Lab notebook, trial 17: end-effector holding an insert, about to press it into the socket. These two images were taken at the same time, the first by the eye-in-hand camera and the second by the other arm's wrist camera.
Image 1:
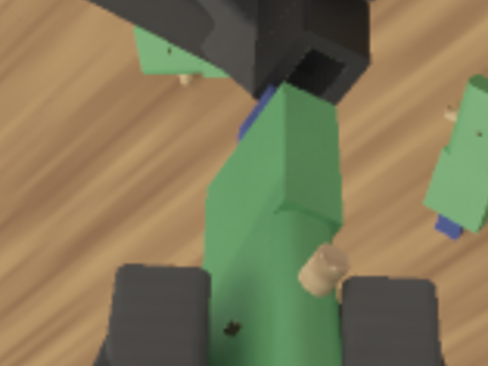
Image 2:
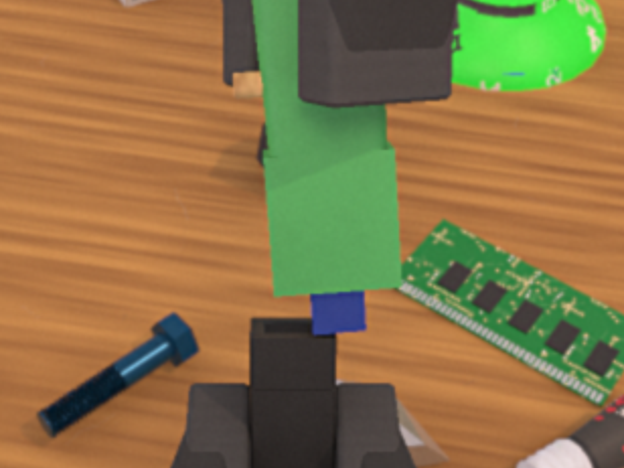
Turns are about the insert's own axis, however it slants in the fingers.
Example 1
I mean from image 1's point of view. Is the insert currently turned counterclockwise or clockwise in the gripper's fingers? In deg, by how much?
Clockwise, 28°
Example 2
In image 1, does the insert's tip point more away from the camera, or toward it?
Away
